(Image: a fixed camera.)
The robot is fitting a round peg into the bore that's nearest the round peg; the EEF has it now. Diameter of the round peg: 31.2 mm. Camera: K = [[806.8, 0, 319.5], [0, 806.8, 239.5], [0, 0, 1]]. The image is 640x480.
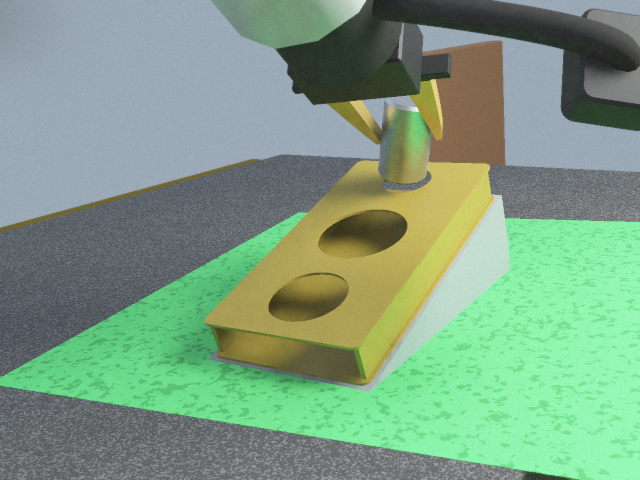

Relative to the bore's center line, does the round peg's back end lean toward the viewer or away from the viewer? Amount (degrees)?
toward, 6°
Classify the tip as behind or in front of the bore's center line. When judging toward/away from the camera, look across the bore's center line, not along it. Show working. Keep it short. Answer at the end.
Tip at (402, 173), bore at (406, 180)
Gap along the axis ≈ 7.8 mm
Pushed straight in, it lands at (404, 184)
Its miss has a component of 3.2 px toward the viewer
Scale that way ≈ 0.69 px/mm
Offset = 3.2 / 0.69 = 4.6 mm
Answer: in front
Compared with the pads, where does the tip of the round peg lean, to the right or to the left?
left
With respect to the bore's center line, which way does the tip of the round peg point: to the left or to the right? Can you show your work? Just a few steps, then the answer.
Tip at (402, 173)
50 mm back along its center line: (409, 102)
If it were straight, that would be at (387, 101)
The difference has a component of 22.1 px to the right
At about 1.65 px/mm, that's 22.1 / 1.65 = 13.4 mm
Its back end leans asin(13.4 / 50) = 16° that way, so its tip points to the left
Answer: left
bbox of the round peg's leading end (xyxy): [381, 163, 423, 184]
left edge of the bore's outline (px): (382, 185)
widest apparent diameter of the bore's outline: 50 px
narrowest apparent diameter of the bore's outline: 22 px
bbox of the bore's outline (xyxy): [382, 168, 431, 192]
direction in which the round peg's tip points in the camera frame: [-0.04, 0.81, 0.58]
